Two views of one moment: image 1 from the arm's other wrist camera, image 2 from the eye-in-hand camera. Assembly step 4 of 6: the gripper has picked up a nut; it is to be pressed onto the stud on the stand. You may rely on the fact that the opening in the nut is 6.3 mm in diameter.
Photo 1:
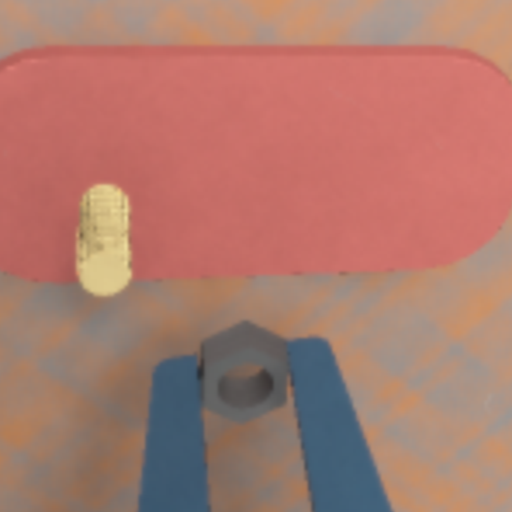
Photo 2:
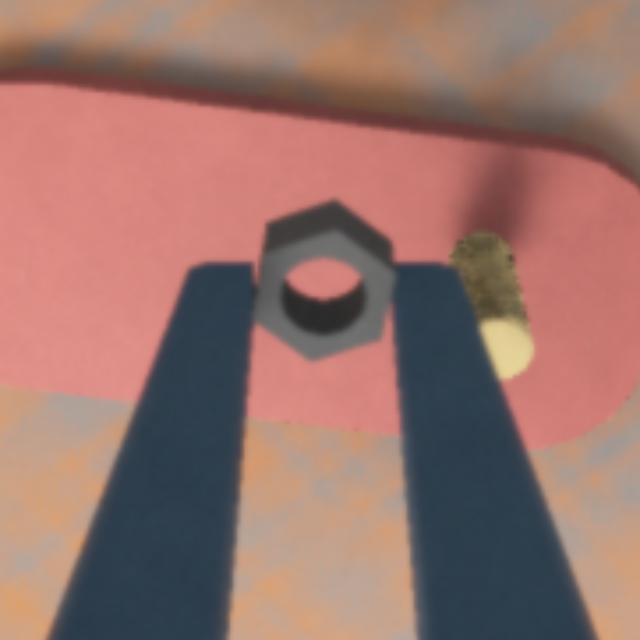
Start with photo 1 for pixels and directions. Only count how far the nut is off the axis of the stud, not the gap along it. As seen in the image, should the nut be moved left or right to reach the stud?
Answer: Left
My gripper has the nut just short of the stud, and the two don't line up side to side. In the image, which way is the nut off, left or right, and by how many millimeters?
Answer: Right, 15 mm
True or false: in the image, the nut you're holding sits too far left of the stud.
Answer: False
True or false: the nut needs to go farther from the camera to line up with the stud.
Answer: False
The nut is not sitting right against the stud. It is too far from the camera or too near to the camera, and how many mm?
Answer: Too far from the camera, by 10 mm.
